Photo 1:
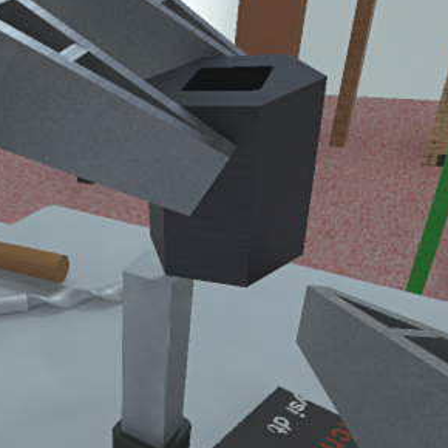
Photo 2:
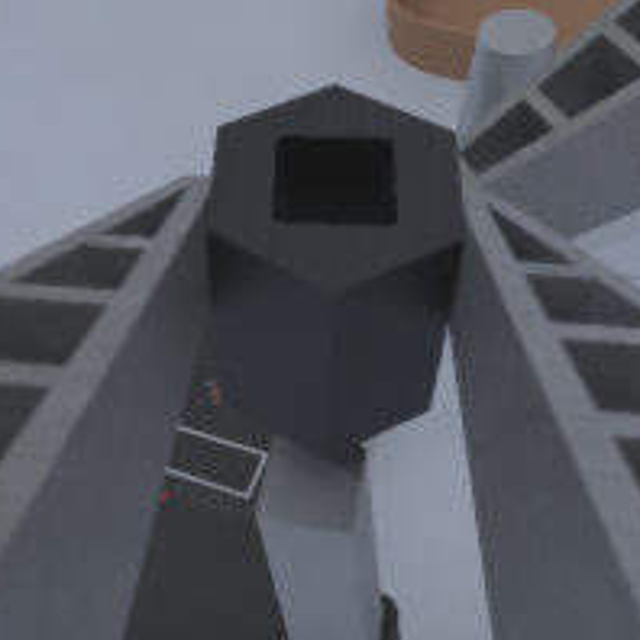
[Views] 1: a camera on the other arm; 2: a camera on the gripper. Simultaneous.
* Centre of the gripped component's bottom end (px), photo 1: (221, 246)
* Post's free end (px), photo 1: (159, 265)
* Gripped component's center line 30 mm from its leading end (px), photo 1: (226, 106)
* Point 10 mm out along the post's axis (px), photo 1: (161, 227)
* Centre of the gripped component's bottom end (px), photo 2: (324, 356)
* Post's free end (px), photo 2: (311, 481)
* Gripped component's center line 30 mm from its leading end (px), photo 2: (332, 208)
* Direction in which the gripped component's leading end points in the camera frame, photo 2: [0.06, 0.66, 0.75]
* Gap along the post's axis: 8.7 mm
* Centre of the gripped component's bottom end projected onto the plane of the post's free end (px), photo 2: (329, 392)
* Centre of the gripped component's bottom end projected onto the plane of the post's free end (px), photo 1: (217, 281)
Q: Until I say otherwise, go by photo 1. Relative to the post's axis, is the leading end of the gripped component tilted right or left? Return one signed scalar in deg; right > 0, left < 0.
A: 3.6
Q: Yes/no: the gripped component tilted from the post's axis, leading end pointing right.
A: Yes
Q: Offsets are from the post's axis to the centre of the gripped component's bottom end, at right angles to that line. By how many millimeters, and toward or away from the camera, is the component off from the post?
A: 5.4 mm toward the camera.
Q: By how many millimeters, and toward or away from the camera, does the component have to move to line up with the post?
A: 5.4 mm away from the camera.
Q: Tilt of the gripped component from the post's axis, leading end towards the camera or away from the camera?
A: Away
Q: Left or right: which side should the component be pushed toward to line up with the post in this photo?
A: left
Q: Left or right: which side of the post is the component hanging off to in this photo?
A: right
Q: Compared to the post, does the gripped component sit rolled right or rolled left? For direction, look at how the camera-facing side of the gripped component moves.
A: Right
